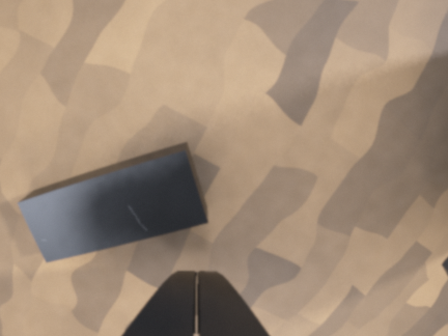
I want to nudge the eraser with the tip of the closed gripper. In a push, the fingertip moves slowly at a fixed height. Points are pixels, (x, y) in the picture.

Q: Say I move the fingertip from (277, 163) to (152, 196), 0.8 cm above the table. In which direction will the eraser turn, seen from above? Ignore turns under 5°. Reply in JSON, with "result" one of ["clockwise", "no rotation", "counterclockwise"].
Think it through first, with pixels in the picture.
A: In the picture, it goes mostly left.
The center of mass is at (111, 205).
The push's line passes through the center of mass.
Pushing left, through the center of mass, slides it with almost no turn.
Answer: {"result": "no rotation"}
